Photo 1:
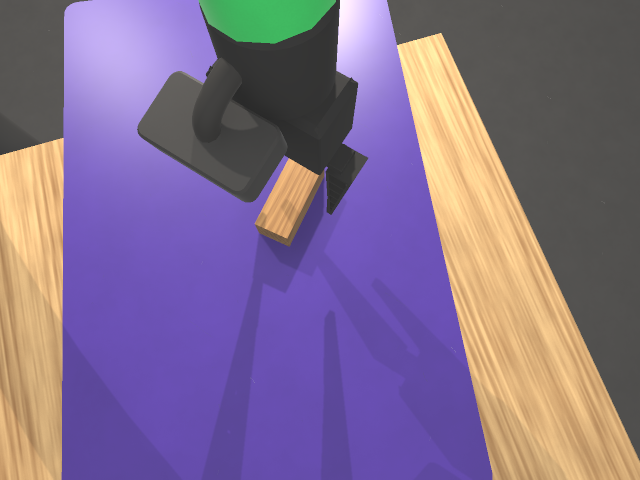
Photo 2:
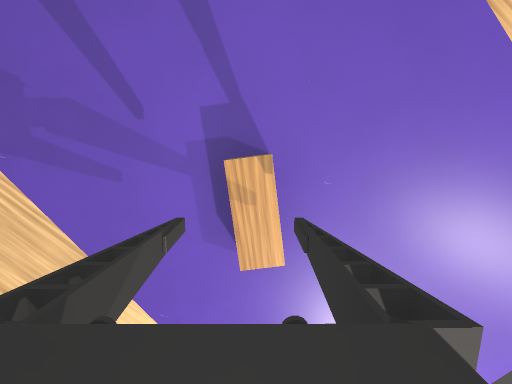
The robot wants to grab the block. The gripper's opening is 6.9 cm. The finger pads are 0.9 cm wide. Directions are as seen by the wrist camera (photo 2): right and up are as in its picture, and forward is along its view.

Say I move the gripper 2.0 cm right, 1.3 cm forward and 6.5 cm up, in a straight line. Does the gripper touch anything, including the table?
No
